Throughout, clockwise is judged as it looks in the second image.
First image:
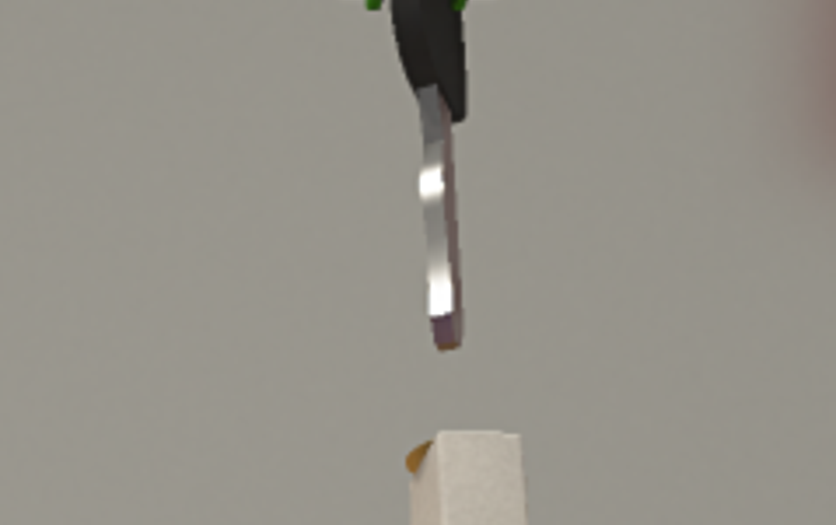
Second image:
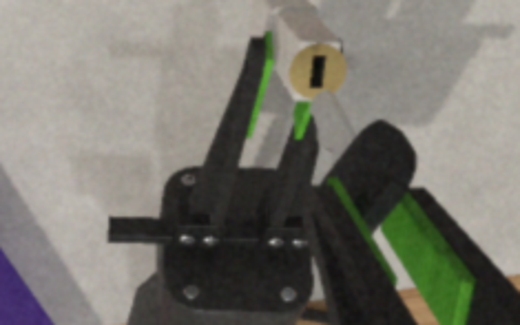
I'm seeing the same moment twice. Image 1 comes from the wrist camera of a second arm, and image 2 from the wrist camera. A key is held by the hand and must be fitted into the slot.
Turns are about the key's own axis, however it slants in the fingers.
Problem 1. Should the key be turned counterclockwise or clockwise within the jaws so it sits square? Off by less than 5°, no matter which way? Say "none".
Counterclockwise

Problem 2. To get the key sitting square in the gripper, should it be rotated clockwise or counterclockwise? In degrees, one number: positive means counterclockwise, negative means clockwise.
28

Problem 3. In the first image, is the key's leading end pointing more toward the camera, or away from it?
Toward
